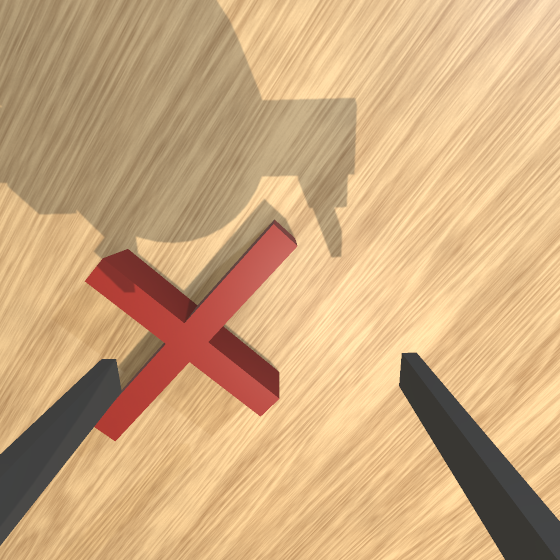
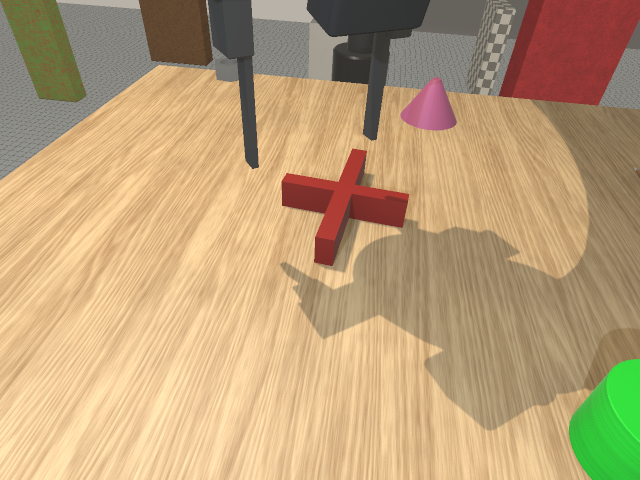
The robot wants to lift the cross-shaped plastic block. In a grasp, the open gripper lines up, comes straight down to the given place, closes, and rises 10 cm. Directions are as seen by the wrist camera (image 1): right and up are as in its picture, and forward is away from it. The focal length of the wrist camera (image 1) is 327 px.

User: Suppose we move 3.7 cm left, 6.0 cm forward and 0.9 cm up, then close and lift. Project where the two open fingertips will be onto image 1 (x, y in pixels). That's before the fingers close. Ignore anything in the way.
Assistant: [103, 321] and [280, 317]

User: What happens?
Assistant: It's held firmly, and lifts cleanly.

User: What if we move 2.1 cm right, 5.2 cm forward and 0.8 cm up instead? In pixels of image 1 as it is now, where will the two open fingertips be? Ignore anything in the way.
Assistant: [217, 325] and [403, 321]

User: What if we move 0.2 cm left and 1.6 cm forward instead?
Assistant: [135, 362] and [378, 357]
